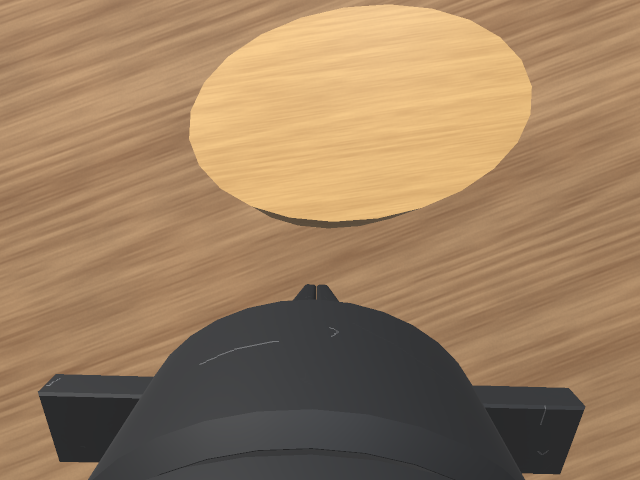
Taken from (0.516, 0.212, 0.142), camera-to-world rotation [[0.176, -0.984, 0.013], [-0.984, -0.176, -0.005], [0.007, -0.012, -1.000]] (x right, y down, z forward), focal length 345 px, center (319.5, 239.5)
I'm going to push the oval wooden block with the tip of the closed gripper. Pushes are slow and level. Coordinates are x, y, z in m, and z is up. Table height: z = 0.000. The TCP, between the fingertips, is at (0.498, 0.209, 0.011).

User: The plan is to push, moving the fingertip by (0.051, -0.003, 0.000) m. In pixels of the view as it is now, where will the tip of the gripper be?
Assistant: (346, 161)

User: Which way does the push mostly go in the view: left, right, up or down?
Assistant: up

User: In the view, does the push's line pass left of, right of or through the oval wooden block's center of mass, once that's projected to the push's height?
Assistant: Through it

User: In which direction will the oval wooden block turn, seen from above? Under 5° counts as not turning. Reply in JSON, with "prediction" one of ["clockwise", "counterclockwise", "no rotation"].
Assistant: {"prediction": "no rotation"}
